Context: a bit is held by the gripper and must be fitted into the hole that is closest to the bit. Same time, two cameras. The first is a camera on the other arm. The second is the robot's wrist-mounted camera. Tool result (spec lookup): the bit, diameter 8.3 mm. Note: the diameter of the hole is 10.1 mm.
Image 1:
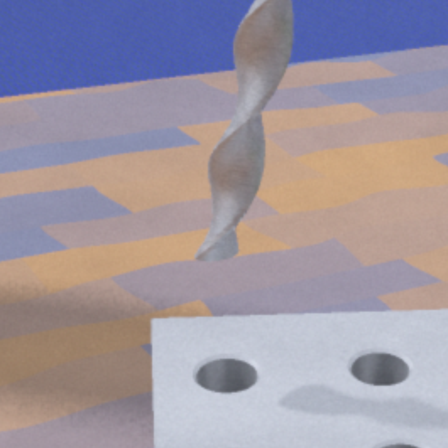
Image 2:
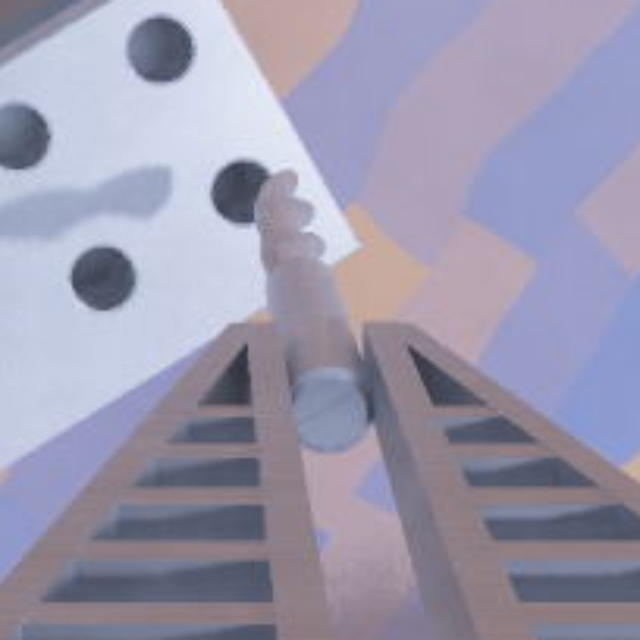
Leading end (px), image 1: x=216, y=253
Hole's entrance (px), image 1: x=227, y=373
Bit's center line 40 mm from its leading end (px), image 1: x=267, y=25
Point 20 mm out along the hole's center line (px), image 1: x=226, y=273
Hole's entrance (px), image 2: x=244, y=193
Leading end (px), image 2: x=280, y=195
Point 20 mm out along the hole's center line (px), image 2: x=270, y=208
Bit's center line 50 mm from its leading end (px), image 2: x=299, y=279
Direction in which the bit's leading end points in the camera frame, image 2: [0.00, -0.26, 0.97]
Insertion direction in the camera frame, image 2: [-0.17, -0.17, 0.97]
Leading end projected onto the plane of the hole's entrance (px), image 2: x=246, y=177
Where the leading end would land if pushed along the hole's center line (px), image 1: x=218, y=380
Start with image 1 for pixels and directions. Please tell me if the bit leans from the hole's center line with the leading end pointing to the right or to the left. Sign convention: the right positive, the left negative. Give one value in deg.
-11
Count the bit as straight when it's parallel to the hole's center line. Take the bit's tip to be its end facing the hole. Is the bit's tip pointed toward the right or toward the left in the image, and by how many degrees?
Toward the left, 11°
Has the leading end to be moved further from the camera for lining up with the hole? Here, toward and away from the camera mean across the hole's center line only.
Yes
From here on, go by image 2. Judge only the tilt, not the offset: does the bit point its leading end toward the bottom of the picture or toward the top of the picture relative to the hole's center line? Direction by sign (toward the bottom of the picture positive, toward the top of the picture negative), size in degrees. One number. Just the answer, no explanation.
-5
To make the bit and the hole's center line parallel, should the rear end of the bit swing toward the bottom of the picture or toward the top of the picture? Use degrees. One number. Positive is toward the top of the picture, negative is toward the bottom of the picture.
5
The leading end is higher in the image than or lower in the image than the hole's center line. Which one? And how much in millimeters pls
Higher, 2 mm
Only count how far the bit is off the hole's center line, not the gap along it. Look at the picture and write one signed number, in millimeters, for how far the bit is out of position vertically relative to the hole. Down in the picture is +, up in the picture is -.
-2 mm
